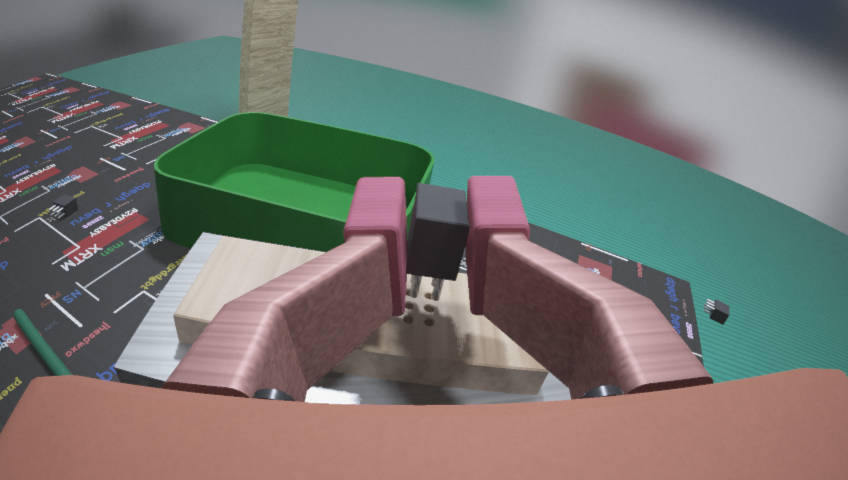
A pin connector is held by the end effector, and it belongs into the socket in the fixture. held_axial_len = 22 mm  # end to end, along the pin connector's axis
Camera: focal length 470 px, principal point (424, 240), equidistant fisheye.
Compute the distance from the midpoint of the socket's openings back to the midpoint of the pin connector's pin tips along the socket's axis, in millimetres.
7.5 mm
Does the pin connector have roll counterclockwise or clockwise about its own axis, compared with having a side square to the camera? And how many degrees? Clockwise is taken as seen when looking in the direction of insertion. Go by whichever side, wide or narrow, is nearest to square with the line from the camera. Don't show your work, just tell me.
counterclockwise, 7°
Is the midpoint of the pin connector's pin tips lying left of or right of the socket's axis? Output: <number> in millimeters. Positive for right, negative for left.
0.1
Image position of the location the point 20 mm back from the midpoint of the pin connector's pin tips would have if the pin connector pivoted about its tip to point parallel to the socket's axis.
(440, 211)
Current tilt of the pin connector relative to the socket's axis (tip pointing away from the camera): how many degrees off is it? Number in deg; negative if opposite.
0
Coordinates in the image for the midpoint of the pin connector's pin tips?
(424, 283)
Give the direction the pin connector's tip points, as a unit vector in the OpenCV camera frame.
[-0.17, 0.83, 0.53]
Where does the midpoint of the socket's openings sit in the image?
(419, 306)
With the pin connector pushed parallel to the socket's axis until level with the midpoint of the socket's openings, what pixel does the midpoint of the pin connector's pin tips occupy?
(419, 306)
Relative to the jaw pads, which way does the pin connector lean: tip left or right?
left
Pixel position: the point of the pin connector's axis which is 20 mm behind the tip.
(440, 211)
